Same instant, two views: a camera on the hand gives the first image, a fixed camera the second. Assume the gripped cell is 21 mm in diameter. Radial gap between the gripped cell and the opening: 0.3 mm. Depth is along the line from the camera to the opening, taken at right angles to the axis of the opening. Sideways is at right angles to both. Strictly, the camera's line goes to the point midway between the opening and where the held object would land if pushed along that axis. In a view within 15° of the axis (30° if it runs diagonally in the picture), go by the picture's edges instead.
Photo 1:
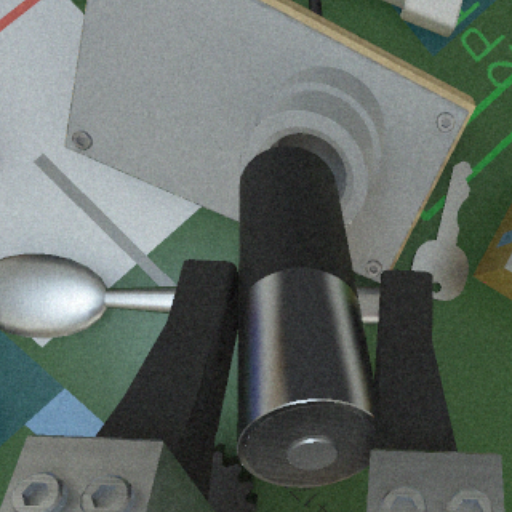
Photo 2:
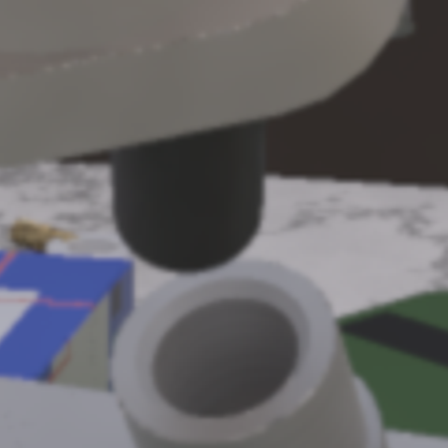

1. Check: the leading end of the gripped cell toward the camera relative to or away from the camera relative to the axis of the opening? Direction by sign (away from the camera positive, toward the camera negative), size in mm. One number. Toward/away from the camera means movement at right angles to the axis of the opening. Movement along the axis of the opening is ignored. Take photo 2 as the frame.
5.0
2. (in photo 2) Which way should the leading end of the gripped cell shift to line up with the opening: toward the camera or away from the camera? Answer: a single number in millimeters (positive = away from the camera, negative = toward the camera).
-5.0
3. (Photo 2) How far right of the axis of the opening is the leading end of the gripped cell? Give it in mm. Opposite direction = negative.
1.9
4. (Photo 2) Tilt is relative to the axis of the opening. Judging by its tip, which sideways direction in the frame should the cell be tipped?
Right
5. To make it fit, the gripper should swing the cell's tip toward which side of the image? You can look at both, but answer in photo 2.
Right
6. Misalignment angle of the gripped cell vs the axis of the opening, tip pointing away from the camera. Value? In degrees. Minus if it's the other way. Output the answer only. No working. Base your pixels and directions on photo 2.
14
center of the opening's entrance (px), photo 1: (303, 178)
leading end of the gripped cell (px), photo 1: (289, 190)
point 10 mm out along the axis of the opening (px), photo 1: (297, 192)
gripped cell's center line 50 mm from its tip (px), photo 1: (303, 350)
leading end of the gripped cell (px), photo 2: (188, 208)
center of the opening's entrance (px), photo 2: (221, 348)
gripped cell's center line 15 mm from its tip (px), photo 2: (187, 151)
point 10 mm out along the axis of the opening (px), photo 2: (206, 304)
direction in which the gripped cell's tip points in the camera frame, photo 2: [0.07, 0.32, 0.94]
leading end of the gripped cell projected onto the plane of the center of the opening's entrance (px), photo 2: (225, 318)
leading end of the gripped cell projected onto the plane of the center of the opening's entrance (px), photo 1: (305, 157)
